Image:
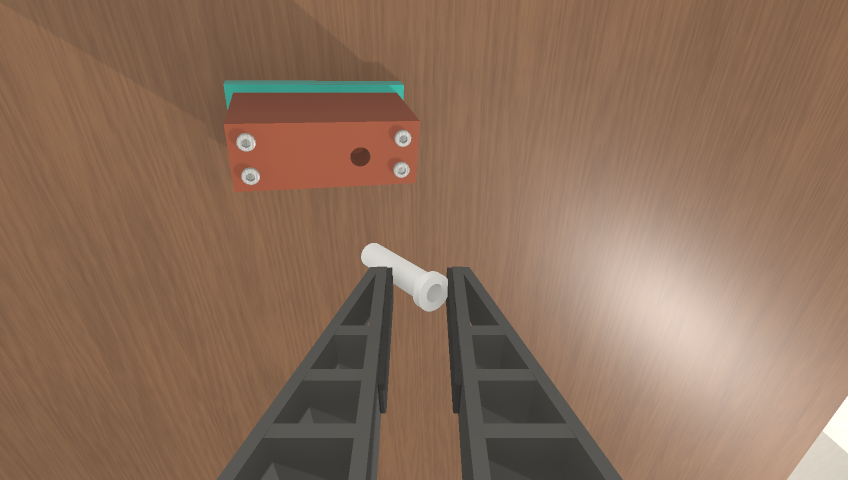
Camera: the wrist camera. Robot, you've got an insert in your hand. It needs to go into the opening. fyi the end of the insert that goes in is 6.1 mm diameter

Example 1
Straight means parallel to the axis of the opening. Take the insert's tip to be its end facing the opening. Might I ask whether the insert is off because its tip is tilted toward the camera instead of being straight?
No

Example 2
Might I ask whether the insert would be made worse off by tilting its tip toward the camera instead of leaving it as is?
No

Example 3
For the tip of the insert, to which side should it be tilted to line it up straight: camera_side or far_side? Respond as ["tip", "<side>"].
["tip", "camera_side"]

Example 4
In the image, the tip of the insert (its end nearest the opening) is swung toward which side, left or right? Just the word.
left

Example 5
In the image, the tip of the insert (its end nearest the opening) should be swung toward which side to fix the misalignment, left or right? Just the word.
right

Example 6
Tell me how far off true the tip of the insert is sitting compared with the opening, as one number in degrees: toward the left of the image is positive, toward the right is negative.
24°

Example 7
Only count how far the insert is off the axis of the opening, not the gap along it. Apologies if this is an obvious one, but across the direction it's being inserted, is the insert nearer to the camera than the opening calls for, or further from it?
further

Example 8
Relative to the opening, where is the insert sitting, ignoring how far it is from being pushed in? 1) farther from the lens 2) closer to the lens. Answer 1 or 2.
1

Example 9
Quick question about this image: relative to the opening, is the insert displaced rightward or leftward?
It's displaced leftward.

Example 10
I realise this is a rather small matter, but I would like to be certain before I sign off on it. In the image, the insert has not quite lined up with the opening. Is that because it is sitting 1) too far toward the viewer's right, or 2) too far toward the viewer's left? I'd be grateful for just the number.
2

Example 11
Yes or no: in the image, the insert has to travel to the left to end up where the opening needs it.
No
